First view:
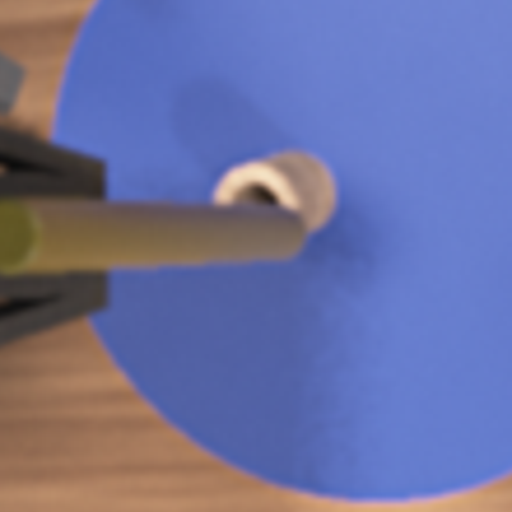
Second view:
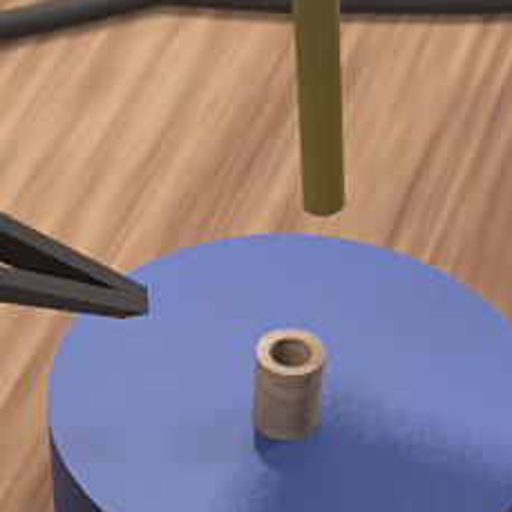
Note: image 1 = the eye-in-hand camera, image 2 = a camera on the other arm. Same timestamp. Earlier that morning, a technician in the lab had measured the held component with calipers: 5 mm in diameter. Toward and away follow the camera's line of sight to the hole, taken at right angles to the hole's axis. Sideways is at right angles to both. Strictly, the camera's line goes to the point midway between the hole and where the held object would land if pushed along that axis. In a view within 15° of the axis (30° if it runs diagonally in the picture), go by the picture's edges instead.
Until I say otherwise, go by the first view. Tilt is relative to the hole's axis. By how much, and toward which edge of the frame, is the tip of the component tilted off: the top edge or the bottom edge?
7° toward the bottom edge
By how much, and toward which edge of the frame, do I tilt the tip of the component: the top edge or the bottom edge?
7° toward the top edge
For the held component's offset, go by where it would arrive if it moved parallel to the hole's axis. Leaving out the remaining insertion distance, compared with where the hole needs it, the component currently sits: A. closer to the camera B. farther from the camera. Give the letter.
A
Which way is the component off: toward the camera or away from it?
Toward the camera, 7.8 mm.
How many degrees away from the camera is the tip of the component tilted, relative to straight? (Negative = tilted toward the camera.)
6°
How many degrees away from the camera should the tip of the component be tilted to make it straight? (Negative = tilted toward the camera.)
-6°
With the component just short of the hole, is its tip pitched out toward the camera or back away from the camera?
Back away from the camera
